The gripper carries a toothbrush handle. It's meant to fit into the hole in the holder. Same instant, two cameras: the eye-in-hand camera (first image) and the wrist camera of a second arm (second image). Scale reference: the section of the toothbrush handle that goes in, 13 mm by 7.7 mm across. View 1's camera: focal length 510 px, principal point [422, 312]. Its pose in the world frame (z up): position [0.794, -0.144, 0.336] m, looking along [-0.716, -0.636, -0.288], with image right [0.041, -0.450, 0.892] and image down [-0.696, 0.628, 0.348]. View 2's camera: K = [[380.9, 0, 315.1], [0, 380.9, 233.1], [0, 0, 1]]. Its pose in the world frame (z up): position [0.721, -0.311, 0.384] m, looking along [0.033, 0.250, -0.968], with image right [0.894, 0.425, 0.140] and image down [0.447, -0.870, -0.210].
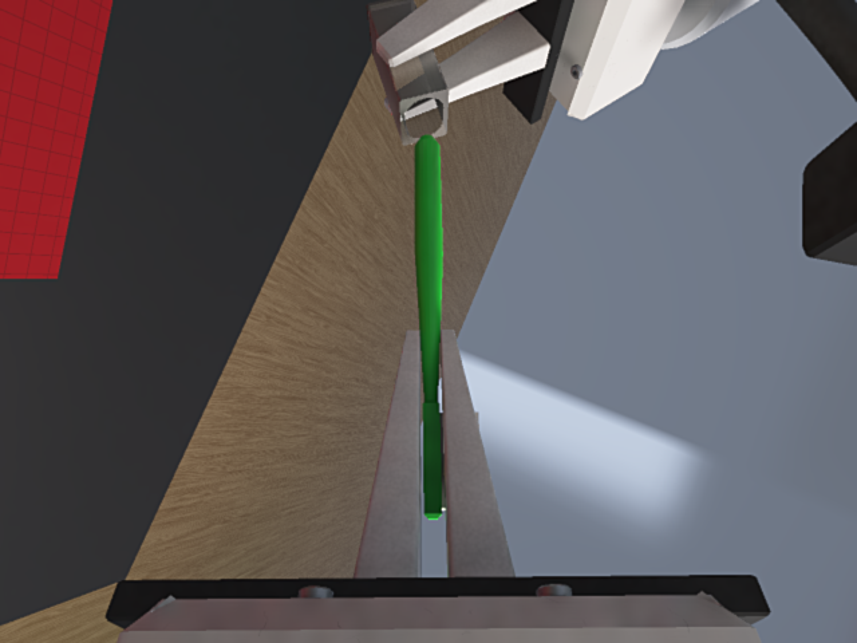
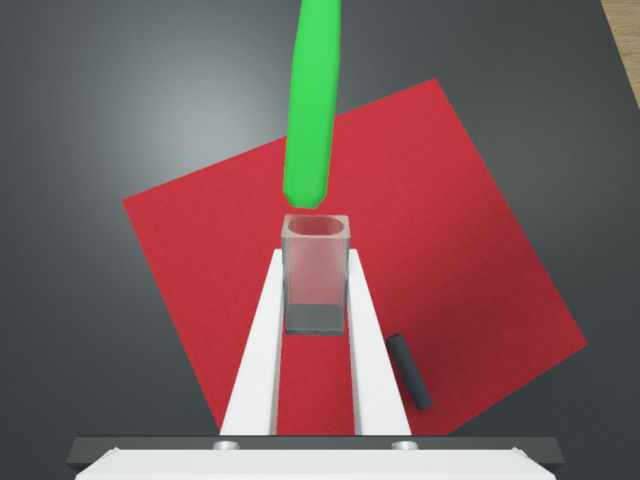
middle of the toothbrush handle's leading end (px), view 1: [427, 143]
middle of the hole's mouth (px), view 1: [424, 118]
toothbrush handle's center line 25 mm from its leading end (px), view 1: [428, 211]
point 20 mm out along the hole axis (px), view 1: [443, 173]
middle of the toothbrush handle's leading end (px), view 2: [303, 206]
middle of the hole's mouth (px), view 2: [316, 225]
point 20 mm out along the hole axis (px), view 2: [316, 163]
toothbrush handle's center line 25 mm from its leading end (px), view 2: [311, 120]
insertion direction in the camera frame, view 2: [-0.01, 0.87, 0.49]
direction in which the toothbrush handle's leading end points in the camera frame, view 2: [-0.10, 0.97, 0.23]
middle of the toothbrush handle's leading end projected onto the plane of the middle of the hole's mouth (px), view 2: [303, 224]
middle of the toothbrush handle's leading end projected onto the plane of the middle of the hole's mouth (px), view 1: [421, 128]
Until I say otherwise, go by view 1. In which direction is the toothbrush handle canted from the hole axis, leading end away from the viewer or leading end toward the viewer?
away
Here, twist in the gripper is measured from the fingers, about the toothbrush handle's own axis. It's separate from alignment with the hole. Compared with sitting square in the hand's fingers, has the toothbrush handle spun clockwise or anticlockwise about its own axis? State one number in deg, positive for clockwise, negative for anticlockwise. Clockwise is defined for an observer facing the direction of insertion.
0
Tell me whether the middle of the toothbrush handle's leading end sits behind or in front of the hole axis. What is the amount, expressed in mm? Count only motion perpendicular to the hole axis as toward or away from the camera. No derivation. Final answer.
3.6 mm behind
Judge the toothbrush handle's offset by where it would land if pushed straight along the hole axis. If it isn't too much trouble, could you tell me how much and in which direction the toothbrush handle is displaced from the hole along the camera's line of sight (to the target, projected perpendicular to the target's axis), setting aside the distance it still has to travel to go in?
3.6 mm away from the camera
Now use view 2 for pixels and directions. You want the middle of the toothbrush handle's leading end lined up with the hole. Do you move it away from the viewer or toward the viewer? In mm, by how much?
1.1 mm toward
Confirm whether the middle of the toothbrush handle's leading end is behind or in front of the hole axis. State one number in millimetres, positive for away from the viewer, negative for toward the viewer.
1.1
